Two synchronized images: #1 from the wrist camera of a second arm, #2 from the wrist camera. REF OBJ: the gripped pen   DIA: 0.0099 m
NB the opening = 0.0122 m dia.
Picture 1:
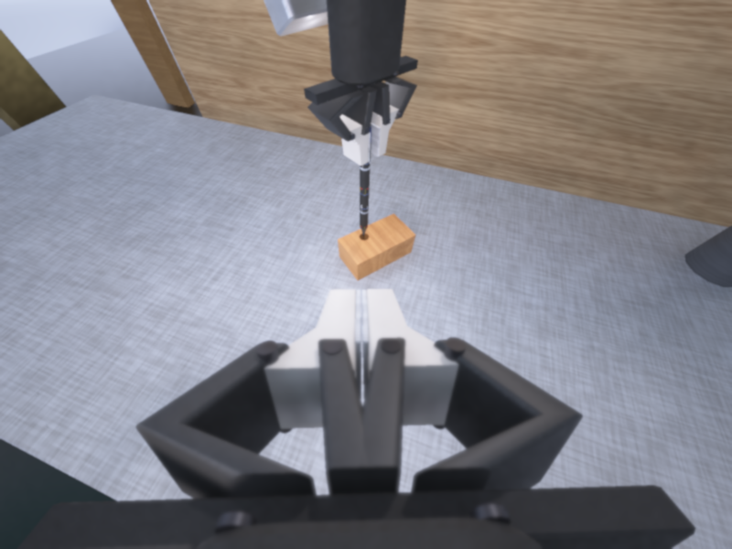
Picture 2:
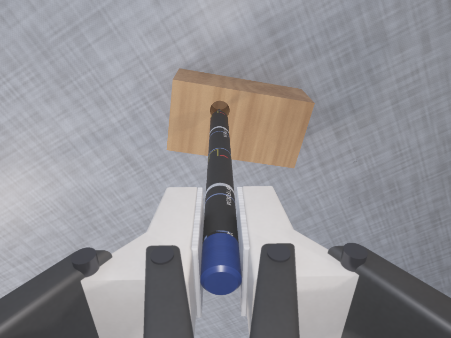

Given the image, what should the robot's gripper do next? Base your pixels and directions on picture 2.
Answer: It's lined up and straight, so guide it straight in.
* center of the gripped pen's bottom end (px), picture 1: (363, 236)
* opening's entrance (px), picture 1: (364, 236)
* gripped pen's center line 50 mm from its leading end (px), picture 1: (364, 204)
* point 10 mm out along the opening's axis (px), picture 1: (364, 231)
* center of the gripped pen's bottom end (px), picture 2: (219, 109)
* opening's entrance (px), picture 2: (219, 110)
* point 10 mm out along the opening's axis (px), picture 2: (219, 115)
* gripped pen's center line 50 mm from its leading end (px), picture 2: (219, 142)
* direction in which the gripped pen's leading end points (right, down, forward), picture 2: [-0.02, -0.48, 0.88]
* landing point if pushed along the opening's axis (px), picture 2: (219, 109)
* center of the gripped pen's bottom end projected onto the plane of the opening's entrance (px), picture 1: (363, 236)

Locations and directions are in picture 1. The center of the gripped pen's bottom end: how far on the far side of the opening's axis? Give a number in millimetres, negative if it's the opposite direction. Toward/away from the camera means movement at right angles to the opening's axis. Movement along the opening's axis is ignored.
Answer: 0.2
